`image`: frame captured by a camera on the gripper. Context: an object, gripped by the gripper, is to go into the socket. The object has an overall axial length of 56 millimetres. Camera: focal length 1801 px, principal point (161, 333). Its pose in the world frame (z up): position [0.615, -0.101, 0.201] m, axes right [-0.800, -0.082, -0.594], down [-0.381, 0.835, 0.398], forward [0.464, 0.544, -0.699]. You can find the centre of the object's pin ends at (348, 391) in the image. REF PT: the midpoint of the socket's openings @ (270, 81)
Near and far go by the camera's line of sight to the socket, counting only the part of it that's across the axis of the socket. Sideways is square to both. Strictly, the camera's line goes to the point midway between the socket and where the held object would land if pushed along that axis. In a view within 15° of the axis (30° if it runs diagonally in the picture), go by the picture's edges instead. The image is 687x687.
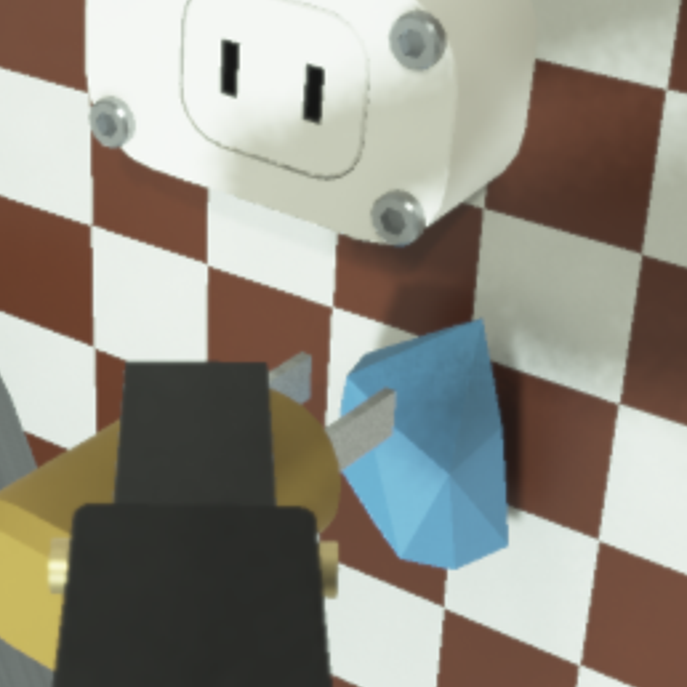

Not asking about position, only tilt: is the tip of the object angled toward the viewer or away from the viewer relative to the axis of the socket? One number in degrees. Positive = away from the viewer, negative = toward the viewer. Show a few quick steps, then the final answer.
If it were straight, the object would be seen about 42° from end-on
It's seen about 45° from end-on
Its tail end leans 45 - 42 = 3° away from the viewer, so its tip points toward the viewer
Answer: -3
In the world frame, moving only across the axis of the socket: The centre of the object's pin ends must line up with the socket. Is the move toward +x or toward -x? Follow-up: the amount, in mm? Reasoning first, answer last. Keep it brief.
Move toward the bottom of the picture ≈ -37.7 mm, along [-0.76, 0.65, 0.00]
Move away from the viewer ≈ -6.1 mm, along [0.65, 0.76, 0.00]
x: -37.7 × -0.76 + -6.1 × 0.65 = 24.7 mm
Answer: +x, 24.7 mm
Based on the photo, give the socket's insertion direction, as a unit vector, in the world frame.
[0.00, 0.00, -1.00]
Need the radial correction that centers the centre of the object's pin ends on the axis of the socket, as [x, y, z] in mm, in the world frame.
[24.7, -29.1, 0.0]
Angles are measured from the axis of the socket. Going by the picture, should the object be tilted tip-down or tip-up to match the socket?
tip-up
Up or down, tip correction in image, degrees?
Up 3°
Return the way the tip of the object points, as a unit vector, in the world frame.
[-0.08, -0.01, -1.00]
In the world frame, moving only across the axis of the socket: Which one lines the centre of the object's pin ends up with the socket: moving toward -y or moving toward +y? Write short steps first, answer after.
Move toward the bottom of the picture ≈ -37.7 mm, along [-0.76, 0.65, 0.00]
Move away from the viewer ≈ -6.1 mm, along [0.65, 0.76, 0.00]
y: -37.7 × 0.65 + -6.1 × 0.76 = -29.1 mm
Answer: -y
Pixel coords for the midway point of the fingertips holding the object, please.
(194, 486)
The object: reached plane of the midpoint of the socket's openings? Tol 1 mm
no
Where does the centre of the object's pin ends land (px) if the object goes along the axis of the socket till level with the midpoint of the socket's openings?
(403, 347)
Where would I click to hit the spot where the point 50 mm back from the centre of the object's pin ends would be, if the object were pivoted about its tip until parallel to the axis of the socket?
(98, 593)
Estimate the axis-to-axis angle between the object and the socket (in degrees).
5°
